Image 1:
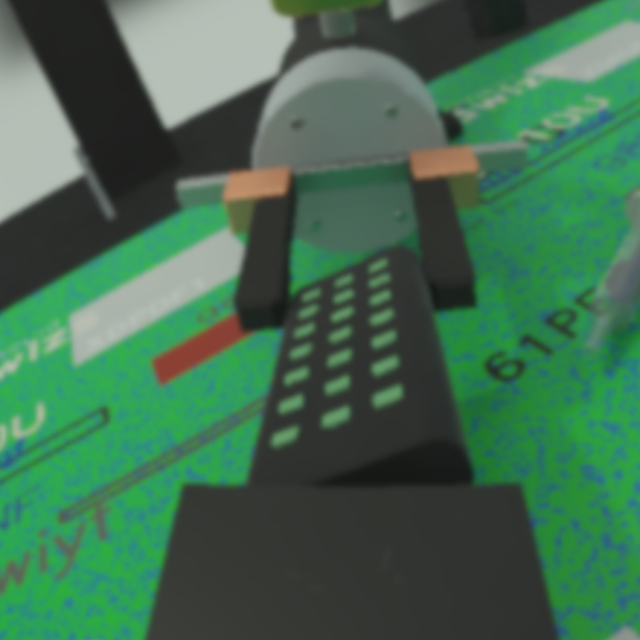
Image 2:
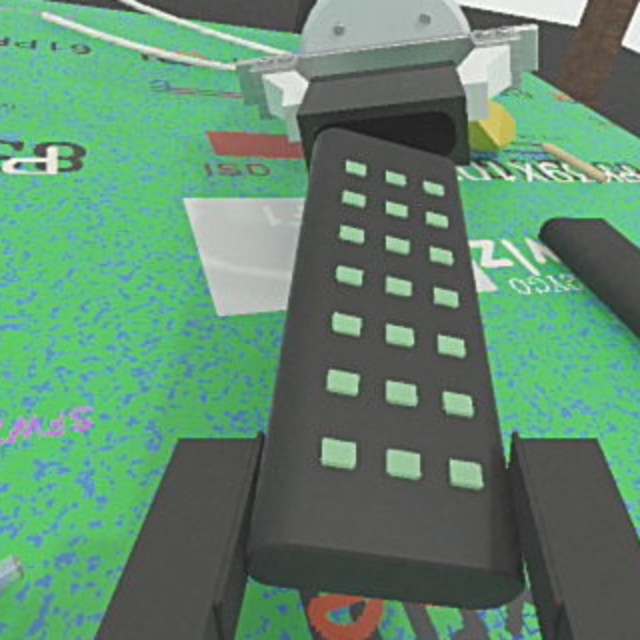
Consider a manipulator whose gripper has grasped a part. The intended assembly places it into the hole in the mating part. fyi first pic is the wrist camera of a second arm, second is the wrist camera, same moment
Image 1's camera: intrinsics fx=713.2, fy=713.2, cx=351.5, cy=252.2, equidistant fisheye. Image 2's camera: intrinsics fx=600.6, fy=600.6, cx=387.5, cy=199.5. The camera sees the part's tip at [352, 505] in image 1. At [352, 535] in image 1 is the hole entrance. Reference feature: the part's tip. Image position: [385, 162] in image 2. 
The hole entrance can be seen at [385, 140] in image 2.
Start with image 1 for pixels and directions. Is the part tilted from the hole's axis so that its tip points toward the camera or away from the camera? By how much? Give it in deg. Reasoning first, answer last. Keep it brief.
Tip at [352, 505]
50 mm back along its center line: [355, 367]
If it were straight, that would be at [352, 332]
The difference has a component of 32.4 px away from the camera
At about 3.78 px/mm, that's 32.4 / 3.78 = 8.6 mm
Its tail end leans asin(8.6 / 50) = 10° that way, so its tip points toward the camera
Answer: 10 degrees toward

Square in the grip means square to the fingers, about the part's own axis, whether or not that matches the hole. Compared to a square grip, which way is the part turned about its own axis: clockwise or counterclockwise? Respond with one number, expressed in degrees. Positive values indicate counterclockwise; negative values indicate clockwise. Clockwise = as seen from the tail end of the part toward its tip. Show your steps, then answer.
Across its tip, its midline runs from [246, 541] to [467, 462]
Square in the fingers, that would run from [233, 514] to [474, 492]
So it's rolled about 18° clockwise
Answer: -18

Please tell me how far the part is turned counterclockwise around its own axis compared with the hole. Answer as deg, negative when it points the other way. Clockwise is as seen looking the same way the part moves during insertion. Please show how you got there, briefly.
Across its tip, its midline runs from [246, 541] to [467, 462]
Matched to the hole, that would run from [231, 502] to [474, 504]
So it's rolled about 25° clockwise
Answer: -25

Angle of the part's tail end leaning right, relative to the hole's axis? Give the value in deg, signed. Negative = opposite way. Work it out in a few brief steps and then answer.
Tip at [352, 505]
50 mm back along its center line: [355, 367]
If it were straight, that would be at [352, 332]
The difference has a component of 2.4 px right
At about 4.61 px/mm, that's 2.4 / 4.61 = 0.5 mm
Its tail end leans asin(0.5 / 50) = 1° that way, so its tip points left
Answer: 1

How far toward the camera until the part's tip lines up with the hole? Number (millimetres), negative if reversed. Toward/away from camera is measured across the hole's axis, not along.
2.7

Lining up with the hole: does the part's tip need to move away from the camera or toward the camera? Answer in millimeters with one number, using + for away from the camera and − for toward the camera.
-2.7
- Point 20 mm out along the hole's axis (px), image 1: [352, 445]
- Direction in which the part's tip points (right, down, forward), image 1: [-0.01, 0.29, -0.96]
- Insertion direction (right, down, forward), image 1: [0.00, 0.45, -0.89]
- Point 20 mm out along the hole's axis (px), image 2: [384, 171]
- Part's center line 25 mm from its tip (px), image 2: [386, 221]
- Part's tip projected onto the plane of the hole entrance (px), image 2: [385, 149]
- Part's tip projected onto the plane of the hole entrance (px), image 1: [352, 547]

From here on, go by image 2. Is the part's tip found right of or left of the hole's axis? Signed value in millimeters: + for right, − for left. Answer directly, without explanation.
0.3

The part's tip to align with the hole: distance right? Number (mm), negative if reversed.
-0.3
